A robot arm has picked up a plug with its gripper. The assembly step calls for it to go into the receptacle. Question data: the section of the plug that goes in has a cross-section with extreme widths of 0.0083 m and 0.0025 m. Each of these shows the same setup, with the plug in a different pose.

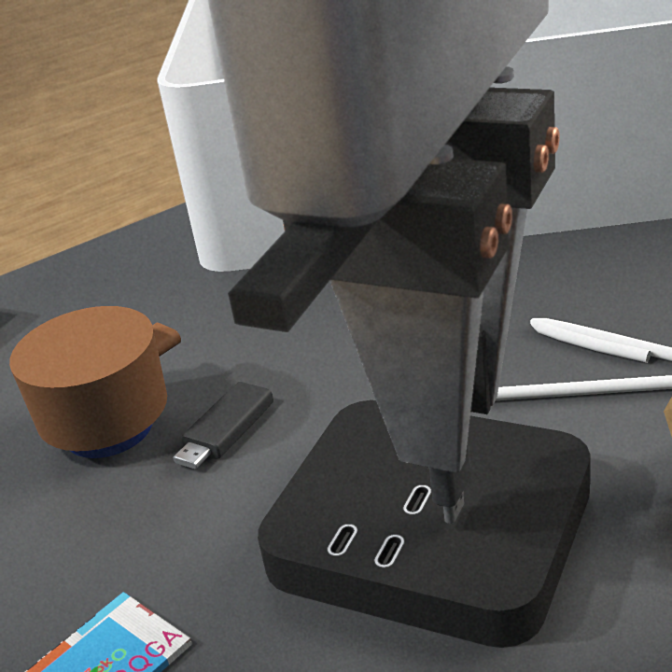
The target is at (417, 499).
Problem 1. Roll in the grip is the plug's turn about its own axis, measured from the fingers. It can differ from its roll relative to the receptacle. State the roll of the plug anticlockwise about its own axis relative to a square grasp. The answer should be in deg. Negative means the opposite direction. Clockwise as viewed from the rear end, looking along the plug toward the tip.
0.0

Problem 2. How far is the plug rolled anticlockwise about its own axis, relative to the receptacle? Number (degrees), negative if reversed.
0.0

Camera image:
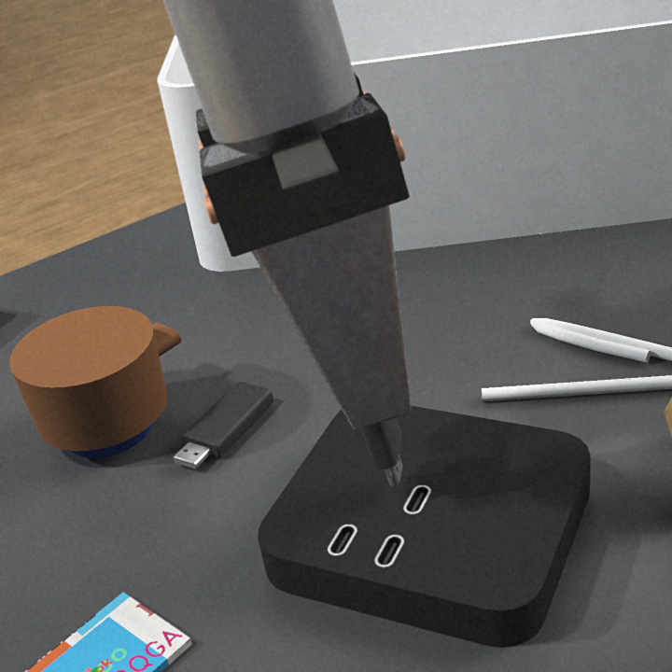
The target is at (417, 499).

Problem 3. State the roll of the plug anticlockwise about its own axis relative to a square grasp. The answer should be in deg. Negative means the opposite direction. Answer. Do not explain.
-19.4

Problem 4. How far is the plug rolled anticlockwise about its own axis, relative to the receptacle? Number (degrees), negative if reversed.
14.9

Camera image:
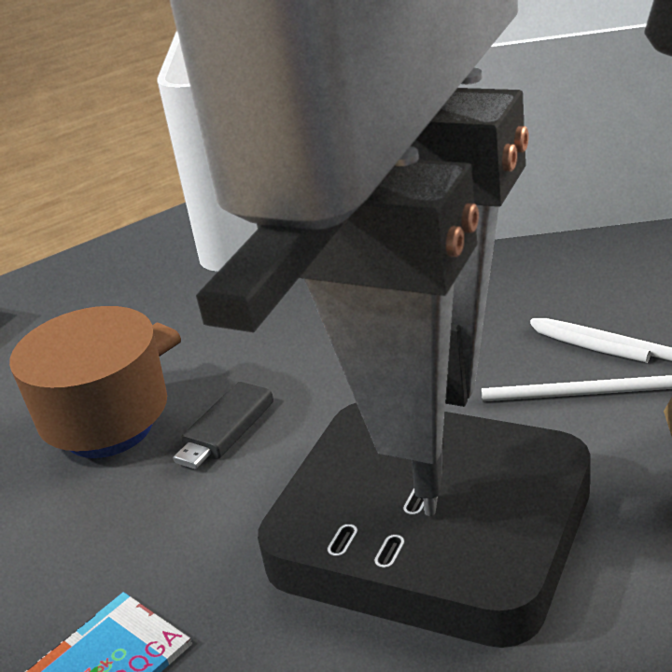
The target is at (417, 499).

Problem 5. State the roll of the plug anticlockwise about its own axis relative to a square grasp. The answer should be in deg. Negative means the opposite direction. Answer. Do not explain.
14.8

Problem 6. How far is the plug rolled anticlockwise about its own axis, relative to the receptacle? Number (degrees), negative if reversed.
14.8

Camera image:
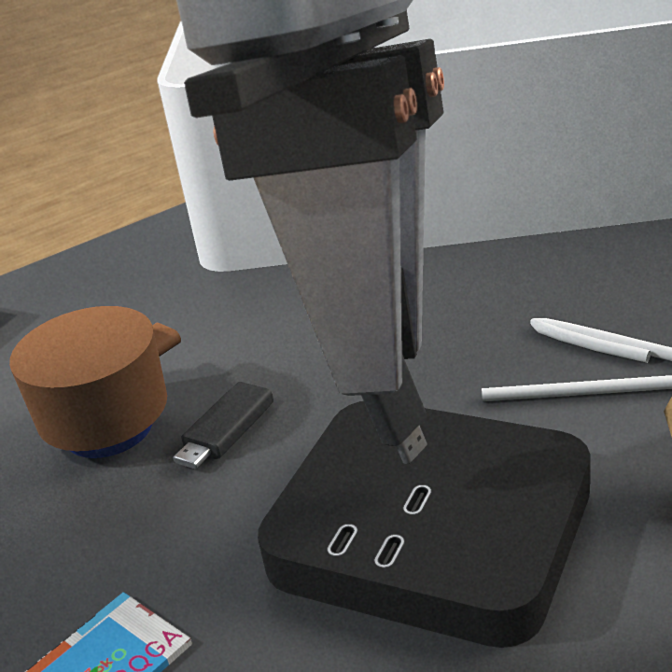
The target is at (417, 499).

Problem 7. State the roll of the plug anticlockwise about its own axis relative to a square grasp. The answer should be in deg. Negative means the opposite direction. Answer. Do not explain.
-28.2

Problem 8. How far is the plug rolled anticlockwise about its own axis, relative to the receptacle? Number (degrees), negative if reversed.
-14.5

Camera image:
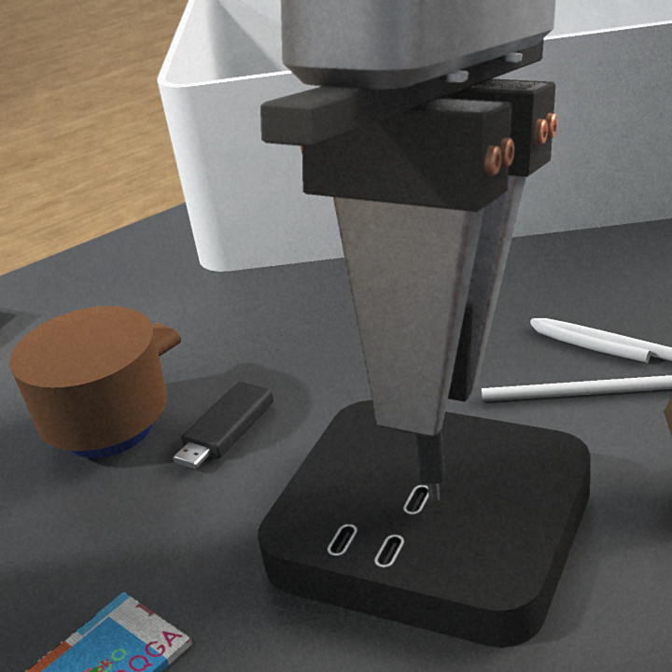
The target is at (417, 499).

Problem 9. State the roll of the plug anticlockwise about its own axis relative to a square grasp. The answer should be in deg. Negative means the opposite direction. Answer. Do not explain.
24.0

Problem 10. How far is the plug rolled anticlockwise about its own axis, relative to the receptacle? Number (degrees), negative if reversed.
24.2
